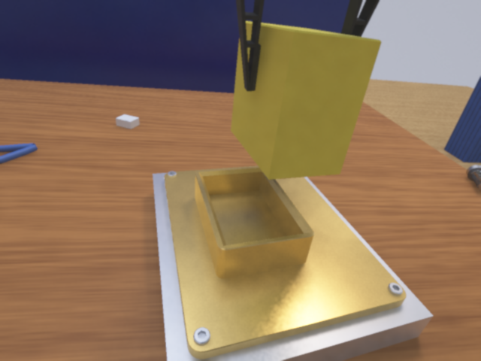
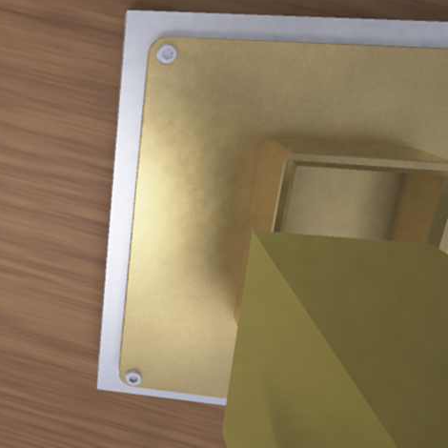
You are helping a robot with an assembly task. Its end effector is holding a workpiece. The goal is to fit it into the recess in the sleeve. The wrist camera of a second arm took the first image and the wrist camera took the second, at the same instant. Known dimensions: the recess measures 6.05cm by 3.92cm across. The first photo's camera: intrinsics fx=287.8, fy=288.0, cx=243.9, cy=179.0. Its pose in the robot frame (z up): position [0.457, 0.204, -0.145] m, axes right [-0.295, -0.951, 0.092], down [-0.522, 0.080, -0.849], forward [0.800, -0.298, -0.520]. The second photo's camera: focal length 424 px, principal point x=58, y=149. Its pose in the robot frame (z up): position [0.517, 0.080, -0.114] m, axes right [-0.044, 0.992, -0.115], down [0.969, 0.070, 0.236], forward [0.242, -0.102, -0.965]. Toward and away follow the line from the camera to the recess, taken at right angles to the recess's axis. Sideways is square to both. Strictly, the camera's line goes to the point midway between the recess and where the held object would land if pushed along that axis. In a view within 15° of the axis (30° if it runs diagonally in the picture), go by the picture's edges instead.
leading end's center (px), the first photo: x=279, y=150
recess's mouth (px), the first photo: x=247, y=198
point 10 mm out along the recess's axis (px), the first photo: x=249, y=183
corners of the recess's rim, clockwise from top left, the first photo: x=202, y=173, x=262, y=169, x=304, y=230, x=226, y=242
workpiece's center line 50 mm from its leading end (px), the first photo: x=297, y=53
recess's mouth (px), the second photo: x=350, y=271
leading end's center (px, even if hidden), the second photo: x=315, y=344
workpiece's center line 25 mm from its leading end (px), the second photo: x=372, y=434
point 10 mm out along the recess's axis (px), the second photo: x=371, y=289
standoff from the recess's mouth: 23.7 mm
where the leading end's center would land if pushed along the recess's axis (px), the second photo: x=279, y=291
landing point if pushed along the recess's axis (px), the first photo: x=273, y=186

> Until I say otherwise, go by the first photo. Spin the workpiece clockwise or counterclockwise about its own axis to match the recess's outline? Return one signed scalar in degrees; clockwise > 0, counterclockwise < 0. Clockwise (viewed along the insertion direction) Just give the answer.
1.3

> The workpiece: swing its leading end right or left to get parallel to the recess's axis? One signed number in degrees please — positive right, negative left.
0.8

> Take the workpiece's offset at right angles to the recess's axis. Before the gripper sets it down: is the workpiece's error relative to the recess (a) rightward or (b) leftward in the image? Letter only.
a

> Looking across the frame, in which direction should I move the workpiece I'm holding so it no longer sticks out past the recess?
To the left.

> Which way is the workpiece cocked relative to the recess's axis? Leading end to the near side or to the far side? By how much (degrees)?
near side, 1.9 deg

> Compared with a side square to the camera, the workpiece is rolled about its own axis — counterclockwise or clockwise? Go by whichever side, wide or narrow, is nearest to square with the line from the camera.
counterclockwise

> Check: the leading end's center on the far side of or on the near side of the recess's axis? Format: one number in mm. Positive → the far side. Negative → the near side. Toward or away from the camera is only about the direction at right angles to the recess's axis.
16.0
